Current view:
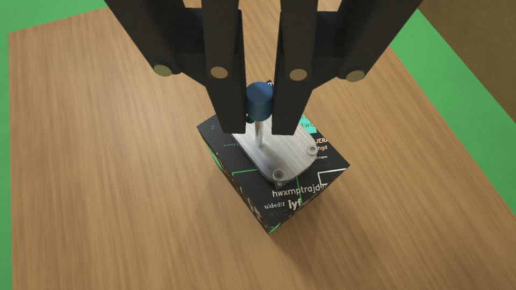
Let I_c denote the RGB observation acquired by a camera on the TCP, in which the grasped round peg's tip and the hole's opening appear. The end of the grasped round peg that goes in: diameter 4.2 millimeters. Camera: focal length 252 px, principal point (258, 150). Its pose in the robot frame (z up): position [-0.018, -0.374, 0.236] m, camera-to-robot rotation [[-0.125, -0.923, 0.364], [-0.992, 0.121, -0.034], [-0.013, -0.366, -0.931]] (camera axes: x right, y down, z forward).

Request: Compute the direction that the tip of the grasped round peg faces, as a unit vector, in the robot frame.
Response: [-0.04, 0.02, -1.00]
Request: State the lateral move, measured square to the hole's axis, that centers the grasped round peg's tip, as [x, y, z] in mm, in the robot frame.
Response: [15.1, 3.0, 0.0]
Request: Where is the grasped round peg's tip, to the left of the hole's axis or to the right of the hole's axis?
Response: Right
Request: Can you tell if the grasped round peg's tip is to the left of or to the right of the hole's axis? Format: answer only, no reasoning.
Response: Right
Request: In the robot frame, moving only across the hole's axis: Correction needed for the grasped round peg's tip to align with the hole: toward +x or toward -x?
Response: +x
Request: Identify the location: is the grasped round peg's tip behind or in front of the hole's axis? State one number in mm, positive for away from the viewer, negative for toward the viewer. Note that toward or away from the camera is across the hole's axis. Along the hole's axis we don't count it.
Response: -14.9
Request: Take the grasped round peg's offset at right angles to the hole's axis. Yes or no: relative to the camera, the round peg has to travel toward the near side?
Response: No
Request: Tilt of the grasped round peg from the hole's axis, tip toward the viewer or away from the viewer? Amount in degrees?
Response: 2° toward
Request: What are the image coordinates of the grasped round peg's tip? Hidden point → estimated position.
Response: (258, 140)
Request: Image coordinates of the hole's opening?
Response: (250, 119)
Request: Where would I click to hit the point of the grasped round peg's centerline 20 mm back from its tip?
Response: (259, 121)
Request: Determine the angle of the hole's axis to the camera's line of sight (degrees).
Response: 29
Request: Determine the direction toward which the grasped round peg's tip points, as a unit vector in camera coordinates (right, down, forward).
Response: [0.00, 0.41, 0.91]
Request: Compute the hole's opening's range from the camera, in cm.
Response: 14.3 cm
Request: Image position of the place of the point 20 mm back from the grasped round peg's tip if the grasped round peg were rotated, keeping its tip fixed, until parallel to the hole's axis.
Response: (258, 122)
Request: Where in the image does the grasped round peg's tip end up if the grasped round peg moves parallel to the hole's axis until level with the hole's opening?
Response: (258, 142)
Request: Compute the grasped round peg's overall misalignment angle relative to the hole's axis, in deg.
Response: 3
